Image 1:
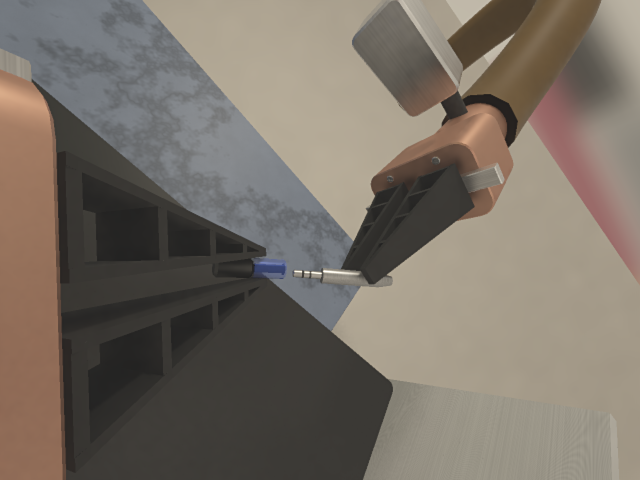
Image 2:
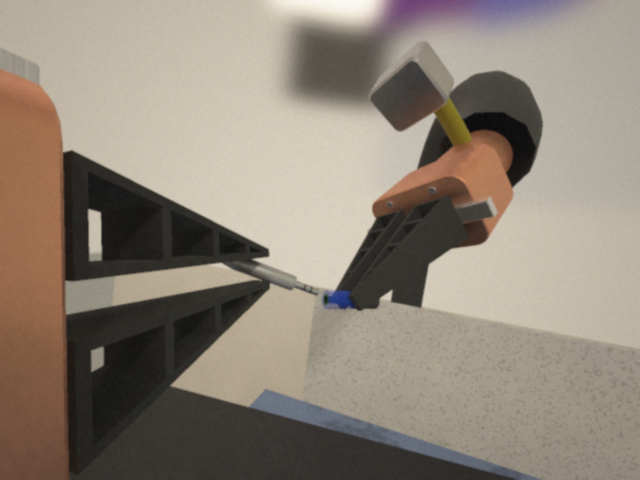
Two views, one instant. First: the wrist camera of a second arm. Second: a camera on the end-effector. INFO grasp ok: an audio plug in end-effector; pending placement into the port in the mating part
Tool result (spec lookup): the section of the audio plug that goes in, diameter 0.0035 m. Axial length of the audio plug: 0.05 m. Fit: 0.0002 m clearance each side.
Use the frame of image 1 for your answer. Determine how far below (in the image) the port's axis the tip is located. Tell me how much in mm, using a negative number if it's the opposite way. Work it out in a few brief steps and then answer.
Tip at (292,273), port at (283,269)
Gap along the axis ≈ 3.6 mm
Pushed straight in, it lands at (285,273)
Its miss has a component of 3.7 px down in the image
Scale that way ≈ 2.16 px/mm
Offset = 3.7 / 2.16 = 1.7 mm
=> 1.7
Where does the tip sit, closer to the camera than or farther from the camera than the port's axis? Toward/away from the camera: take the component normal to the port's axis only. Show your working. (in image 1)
Image 1: tip at (292,273), port at (283,269)
Image 2: tip at (318,292), port at (325,299)
Let g be the gap along the axis, d the offset away from image 1's camera, and s the offset downward in image 1
s ≈ 1.7 mm
In image 1 it looks 4.6 mm out along the axis: 0.93 g - 0.38 d = 4.6
In image 2 it looks -3.3 mm across the axis (down is positive): 1.0 d - 0.07 s = -3.3
Solving: g = 3.6 mm, d = -3.2 mm
=> closer
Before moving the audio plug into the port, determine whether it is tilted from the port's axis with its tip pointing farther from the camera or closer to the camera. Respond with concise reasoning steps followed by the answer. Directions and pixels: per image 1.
Tip at (292,273)
30 mm back along its center line: (353,278)
If it were straight, that would be at (345,275)
The difference has a component of 10.0 px closer to the camera
At about 1.16 px/mm, that's 10.0 / 1.16 = 8.6 mm
Its tail end leans asin(8.6 / 30) = 17° that way, so its tip points farther from the camera
=> farther
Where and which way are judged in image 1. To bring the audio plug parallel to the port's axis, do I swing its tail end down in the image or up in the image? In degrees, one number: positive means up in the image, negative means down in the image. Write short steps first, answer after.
Tip at (292,273)
30 mm back along its center line: (353,278)
If it were straight, that would be at (345,275)
The difference has a component of 2.5 px down in the image
At about 2.0 px/mm, that's 2.5 / 2.0 = 1.2 mm
Its tail end leans asin(1.2 / 30) = 2° that way, so its tip points up in the image
=> 2
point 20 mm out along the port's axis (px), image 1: (319,270)
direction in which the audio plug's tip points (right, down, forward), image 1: [-0.97, -0.10, -0.21]
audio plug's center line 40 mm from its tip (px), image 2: (241,263)
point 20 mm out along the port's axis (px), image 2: (288,298)
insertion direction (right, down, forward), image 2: [0.88, 0.11, 0.45]
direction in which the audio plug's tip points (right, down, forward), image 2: [0.85, 0.39, 0.35]
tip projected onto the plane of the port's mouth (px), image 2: (324,292)
